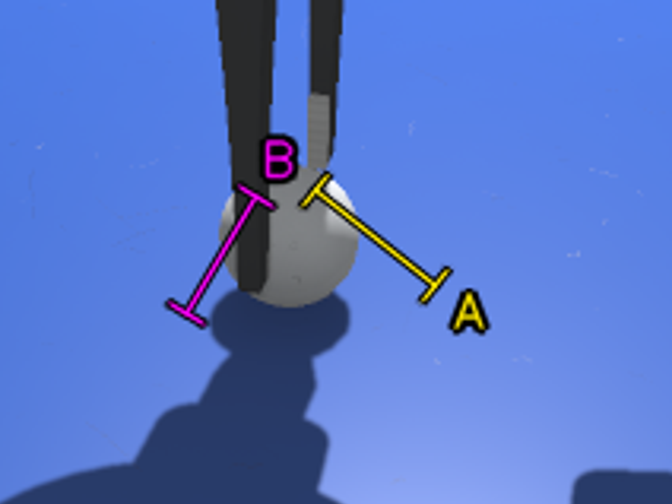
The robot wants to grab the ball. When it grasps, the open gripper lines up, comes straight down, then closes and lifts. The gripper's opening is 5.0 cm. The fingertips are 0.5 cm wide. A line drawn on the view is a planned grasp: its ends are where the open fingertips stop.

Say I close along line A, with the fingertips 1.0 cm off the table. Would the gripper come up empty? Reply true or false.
true
